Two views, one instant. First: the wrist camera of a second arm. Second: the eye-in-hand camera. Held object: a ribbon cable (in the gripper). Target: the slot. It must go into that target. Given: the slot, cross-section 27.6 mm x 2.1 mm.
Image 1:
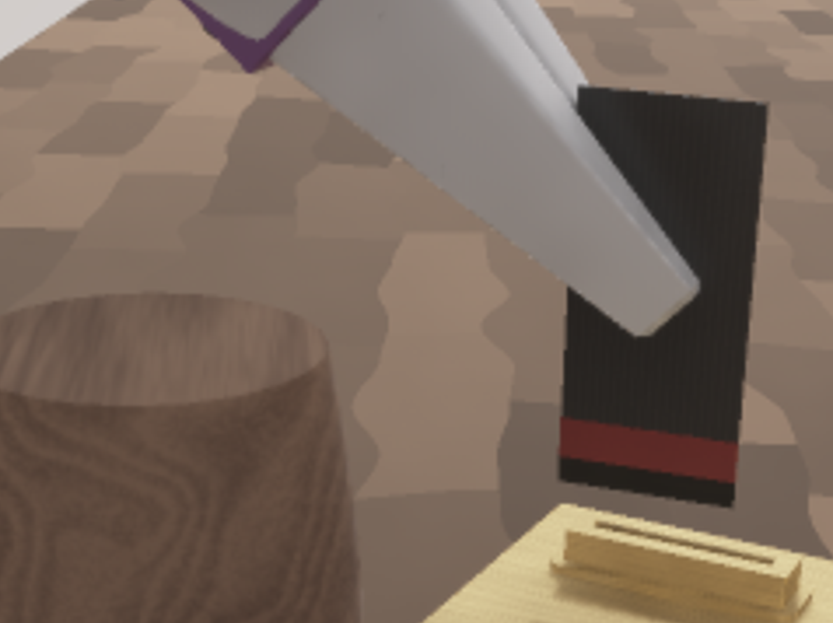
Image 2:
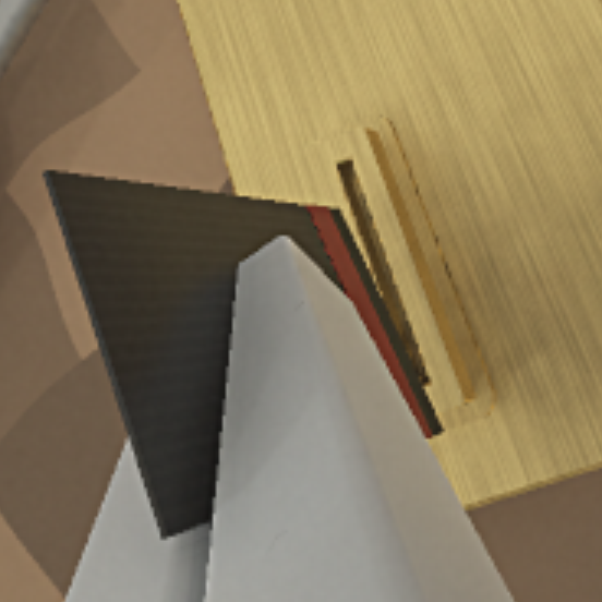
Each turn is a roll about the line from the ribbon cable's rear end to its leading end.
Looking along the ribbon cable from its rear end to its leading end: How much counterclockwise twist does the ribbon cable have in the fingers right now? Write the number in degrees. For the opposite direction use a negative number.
-4.0

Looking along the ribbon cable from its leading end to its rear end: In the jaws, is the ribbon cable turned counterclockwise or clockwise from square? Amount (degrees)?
4.0° counterclockwise

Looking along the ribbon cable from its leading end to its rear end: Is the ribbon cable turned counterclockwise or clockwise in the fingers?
Counterclockwise

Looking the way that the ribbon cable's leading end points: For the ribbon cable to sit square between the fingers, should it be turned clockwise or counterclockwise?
Counterclockwise
